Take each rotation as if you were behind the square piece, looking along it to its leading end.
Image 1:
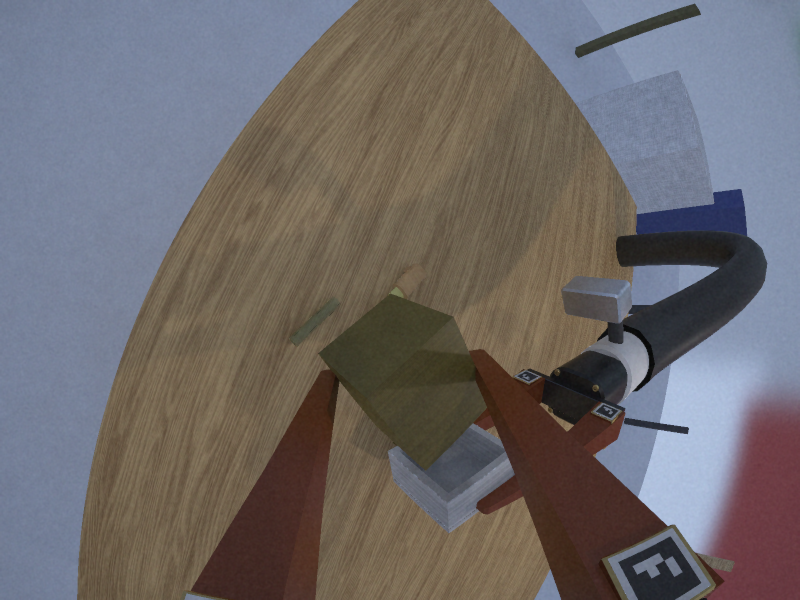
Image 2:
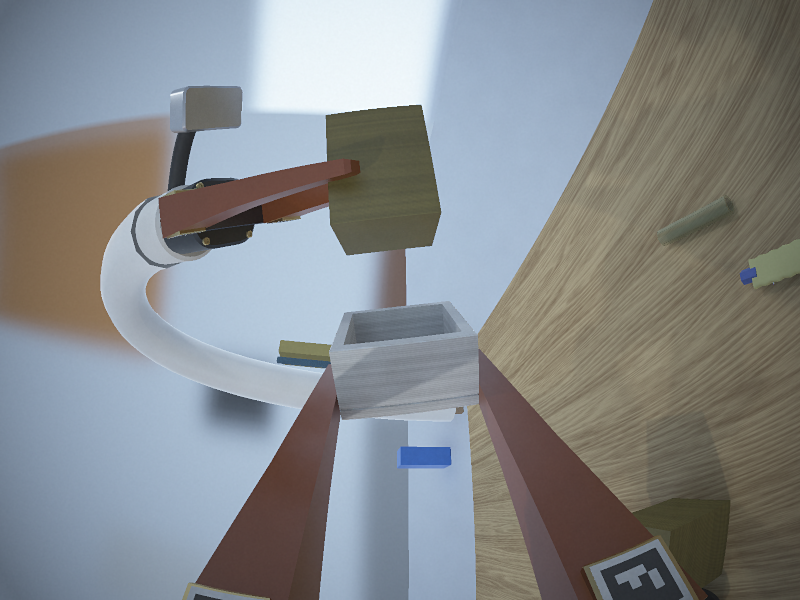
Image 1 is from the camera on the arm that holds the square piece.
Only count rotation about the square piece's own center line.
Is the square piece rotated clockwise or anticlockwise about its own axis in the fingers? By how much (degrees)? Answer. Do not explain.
anticlockwise, 33 degrees
